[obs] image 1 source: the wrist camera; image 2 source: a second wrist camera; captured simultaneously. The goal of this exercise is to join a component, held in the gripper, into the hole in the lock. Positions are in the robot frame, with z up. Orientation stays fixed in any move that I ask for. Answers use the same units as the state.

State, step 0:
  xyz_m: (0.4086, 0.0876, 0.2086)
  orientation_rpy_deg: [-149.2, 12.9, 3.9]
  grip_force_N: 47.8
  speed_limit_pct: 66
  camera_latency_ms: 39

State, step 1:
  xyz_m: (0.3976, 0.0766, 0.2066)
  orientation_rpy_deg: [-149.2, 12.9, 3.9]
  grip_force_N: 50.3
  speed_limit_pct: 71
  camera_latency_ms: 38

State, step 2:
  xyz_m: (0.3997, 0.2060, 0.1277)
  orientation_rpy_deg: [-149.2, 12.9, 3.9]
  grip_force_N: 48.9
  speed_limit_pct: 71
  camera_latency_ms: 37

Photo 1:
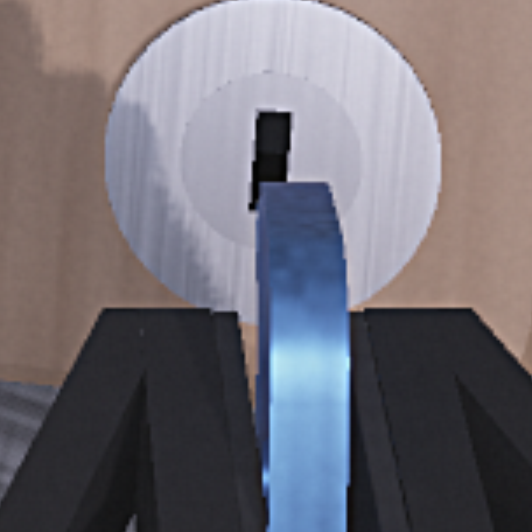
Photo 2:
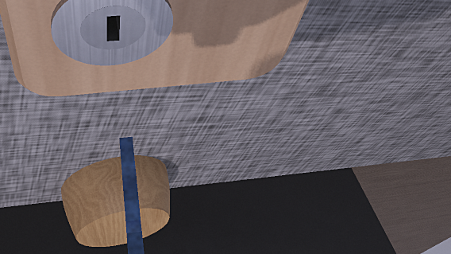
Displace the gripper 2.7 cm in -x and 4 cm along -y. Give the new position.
(0.3727, 0.1660, 0.1277)

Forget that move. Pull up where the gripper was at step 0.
(0.4086, 0.0876, 0.2086)
